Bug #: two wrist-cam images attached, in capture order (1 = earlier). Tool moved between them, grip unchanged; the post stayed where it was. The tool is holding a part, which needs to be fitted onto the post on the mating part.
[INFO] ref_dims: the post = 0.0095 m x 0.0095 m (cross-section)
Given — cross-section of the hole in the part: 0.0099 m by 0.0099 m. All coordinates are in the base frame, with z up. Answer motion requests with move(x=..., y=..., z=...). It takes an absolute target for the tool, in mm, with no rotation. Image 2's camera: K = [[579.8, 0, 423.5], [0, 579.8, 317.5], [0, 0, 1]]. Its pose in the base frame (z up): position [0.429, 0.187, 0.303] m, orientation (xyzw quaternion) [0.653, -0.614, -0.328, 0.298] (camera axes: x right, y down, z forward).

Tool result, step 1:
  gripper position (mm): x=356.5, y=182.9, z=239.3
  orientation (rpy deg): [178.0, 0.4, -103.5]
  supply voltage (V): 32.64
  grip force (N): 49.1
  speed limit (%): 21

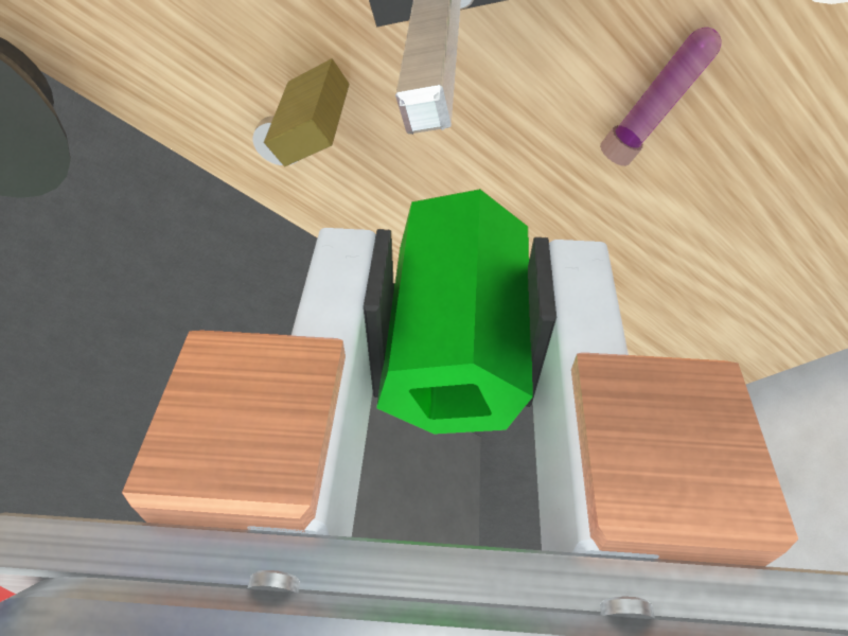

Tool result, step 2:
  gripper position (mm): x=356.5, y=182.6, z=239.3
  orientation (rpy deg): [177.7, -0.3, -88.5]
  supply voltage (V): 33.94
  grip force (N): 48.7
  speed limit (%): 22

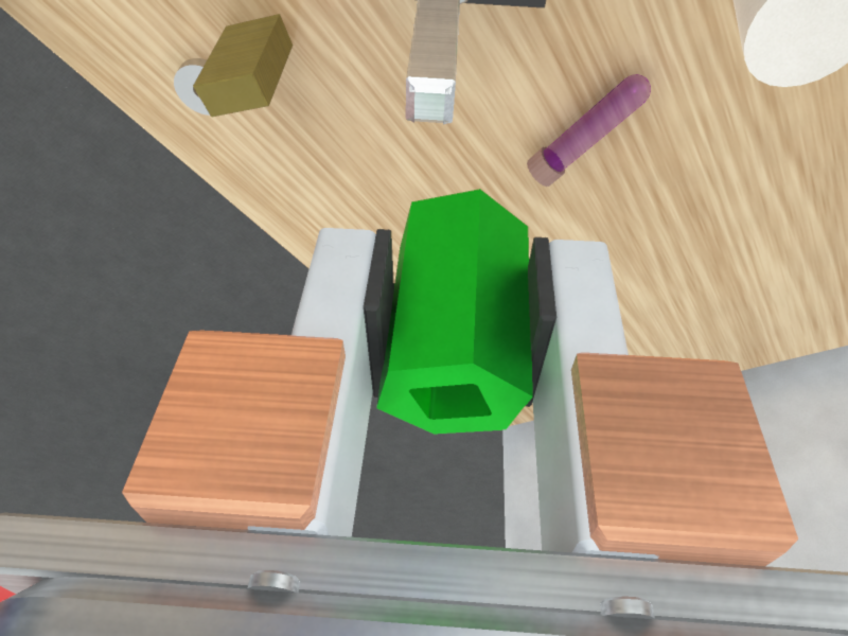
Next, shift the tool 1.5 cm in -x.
move(x=341.5, y=182.6, z=239.3)
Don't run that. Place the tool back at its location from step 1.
move(x=356.5, y=182.9, z=239.3)
